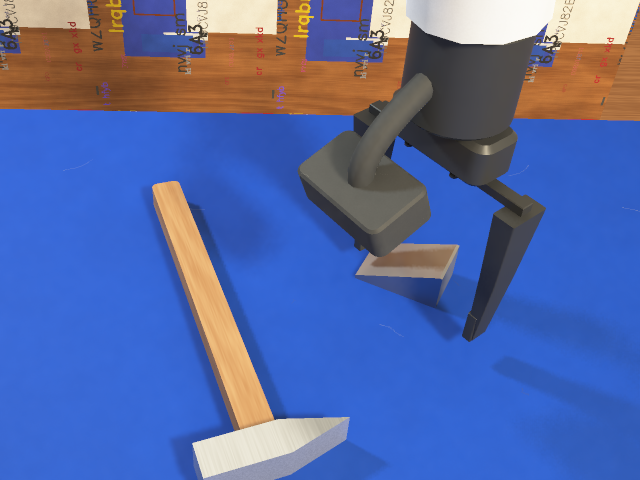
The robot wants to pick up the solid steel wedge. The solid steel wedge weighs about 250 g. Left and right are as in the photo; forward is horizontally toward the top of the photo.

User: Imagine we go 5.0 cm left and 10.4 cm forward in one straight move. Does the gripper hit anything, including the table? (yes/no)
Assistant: yes
